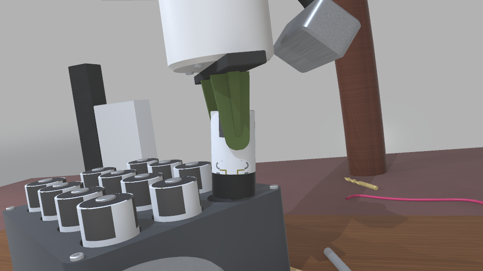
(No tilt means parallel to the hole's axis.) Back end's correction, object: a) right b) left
b

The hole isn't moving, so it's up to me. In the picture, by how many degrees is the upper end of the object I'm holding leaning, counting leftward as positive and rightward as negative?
-6°

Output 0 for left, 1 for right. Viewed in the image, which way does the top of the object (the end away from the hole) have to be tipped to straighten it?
0

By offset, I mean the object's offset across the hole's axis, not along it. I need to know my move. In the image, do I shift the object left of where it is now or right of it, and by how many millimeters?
Left of it, 2.6 mm

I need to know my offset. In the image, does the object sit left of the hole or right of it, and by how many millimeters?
Right of it, 2.6 mm

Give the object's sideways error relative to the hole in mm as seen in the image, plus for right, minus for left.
+2.6 mm
